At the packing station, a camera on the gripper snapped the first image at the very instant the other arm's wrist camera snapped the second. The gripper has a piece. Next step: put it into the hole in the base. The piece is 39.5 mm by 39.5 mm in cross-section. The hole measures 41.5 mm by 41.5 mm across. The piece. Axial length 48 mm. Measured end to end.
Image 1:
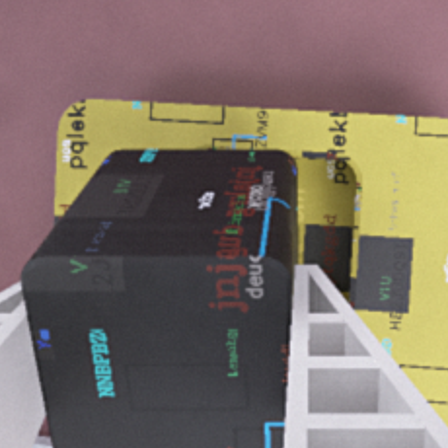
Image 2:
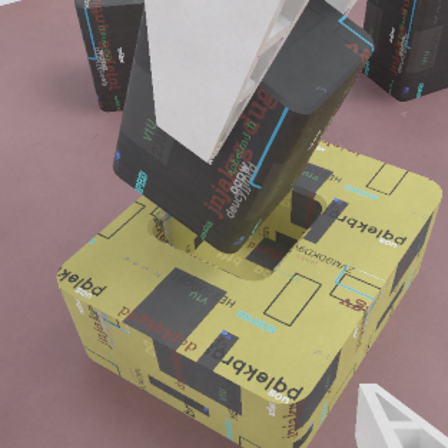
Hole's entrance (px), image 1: [266, 241]
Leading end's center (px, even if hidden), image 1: [205, 235]
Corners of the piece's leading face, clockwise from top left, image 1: [106, 151], [293, 151], [295, 311], [126, 311]
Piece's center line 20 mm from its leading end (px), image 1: [191, 282]
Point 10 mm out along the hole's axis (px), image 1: [260, 245]
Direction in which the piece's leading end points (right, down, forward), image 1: [0.00, -0.42, 0.91]
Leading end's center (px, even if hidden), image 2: [208, 177]
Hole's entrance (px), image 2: [238, 215]
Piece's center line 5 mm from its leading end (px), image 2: [213, 164]
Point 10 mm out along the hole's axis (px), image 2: [237, 189]
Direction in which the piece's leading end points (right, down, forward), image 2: [-0.35, 0.45, 0.82]
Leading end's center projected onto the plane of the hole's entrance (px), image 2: [213, 232]
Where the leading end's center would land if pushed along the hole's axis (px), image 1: [223, 229]
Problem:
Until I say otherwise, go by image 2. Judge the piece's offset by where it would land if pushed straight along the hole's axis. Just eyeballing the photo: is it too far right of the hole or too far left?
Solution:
It's too far left.
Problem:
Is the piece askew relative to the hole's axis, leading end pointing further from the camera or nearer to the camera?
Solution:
Further
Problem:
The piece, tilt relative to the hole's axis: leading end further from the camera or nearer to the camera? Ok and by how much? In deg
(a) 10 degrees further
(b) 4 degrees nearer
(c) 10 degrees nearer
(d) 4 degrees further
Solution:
a
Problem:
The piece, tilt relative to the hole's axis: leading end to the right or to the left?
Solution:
Left
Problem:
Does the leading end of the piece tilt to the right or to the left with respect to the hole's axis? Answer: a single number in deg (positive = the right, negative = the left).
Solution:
-20
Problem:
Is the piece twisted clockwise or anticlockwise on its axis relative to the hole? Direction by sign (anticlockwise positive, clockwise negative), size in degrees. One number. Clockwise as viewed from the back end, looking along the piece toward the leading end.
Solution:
+3
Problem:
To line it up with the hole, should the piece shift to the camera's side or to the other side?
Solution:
the other side
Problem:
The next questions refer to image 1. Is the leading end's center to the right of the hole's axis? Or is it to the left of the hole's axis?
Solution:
Left
